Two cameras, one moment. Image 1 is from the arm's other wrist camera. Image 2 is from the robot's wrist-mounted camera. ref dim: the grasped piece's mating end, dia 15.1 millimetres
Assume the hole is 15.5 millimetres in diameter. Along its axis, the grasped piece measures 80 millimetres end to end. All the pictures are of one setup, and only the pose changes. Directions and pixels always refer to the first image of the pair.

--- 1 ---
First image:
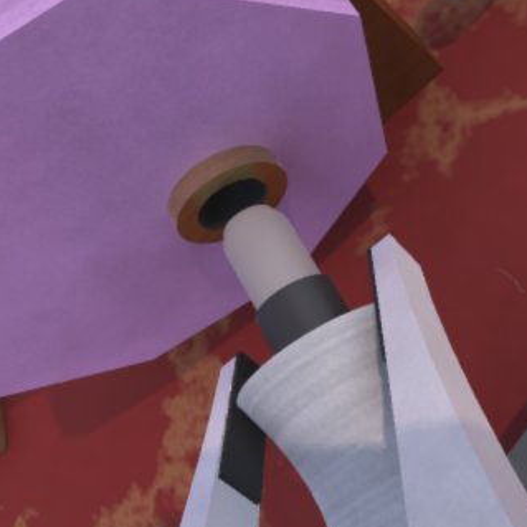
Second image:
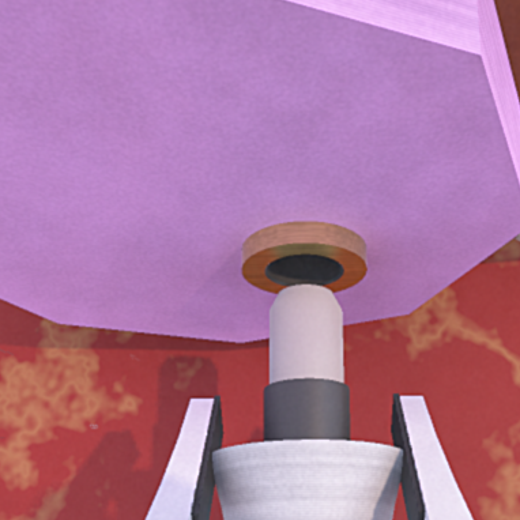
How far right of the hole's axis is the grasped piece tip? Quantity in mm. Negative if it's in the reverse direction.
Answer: +0.9
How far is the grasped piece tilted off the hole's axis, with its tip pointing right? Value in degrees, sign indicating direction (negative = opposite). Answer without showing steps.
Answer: 0.0
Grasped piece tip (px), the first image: (248, 222)
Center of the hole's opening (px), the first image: (233, 205)

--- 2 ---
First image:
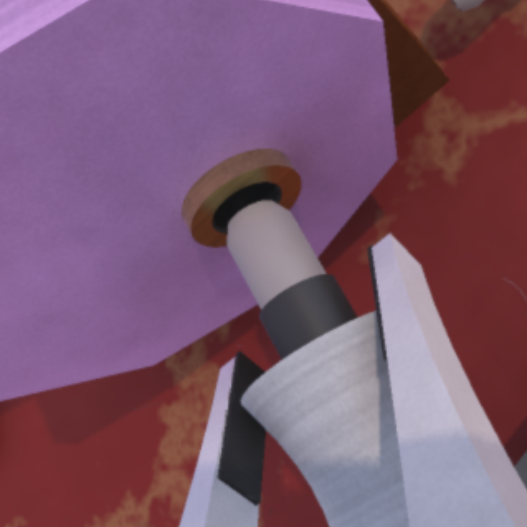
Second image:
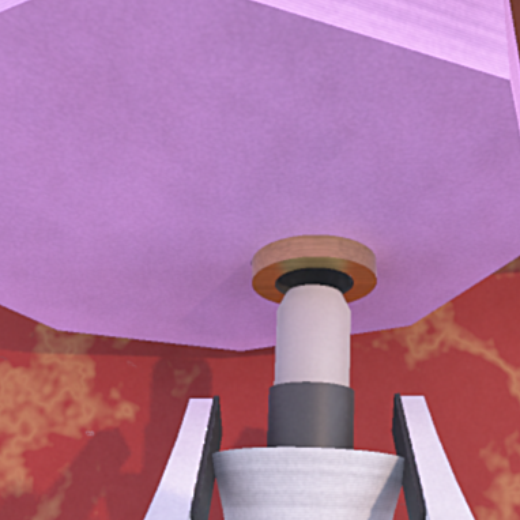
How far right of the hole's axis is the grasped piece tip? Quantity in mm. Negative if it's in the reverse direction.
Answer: 0.0
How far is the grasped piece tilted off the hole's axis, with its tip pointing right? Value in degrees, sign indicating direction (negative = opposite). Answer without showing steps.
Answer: +1.1
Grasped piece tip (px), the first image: (252, 217)
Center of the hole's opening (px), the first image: (247, 208)

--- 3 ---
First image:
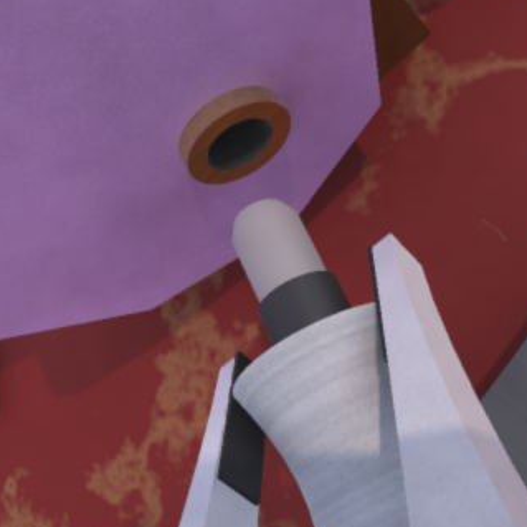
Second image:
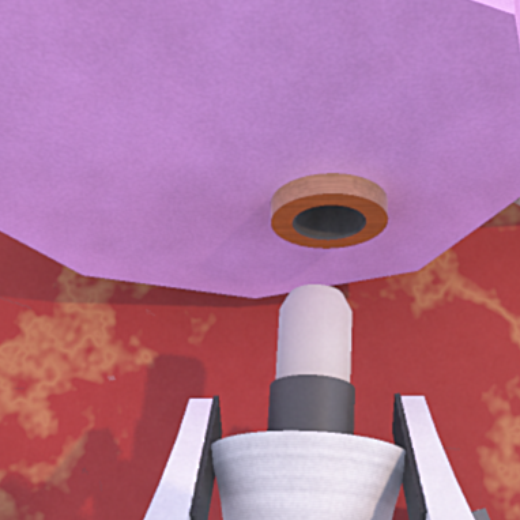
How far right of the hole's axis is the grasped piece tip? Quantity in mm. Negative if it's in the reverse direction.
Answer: -4.6
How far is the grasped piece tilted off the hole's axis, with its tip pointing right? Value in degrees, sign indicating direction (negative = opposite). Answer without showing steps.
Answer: +4.6
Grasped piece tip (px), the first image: (259, 216)
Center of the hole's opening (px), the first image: (240, 145)
